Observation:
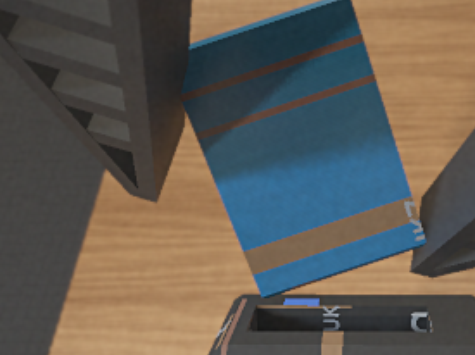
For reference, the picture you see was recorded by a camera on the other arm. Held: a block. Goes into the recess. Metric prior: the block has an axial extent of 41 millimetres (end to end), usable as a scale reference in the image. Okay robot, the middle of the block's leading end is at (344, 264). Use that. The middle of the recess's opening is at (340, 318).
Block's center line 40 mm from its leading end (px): (260, 29)
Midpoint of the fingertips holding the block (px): (297, 199)
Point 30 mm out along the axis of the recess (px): (339, 134)
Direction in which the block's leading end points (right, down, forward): [0.30, 0.90, 0.30]
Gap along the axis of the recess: 0.0068 m
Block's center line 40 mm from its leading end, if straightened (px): (342, 16)
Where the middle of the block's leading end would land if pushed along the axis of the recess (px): (344, 301)

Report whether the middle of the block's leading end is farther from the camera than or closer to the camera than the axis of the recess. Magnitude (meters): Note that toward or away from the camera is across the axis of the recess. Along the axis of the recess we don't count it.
Farther, 0.0065 m

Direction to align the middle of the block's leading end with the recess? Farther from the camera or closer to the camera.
Closer

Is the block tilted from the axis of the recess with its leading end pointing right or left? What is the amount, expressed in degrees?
Right, 18°

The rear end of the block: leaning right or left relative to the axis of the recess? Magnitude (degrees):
Left, 18°

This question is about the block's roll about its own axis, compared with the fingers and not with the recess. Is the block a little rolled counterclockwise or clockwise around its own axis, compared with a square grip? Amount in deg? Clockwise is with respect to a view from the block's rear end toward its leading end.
Clockwise, 1°

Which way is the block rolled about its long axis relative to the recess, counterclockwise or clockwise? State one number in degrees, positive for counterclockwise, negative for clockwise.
5

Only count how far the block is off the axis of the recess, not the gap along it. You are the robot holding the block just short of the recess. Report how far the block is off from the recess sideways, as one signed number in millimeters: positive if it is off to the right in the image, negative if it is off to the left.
+0.6 mm
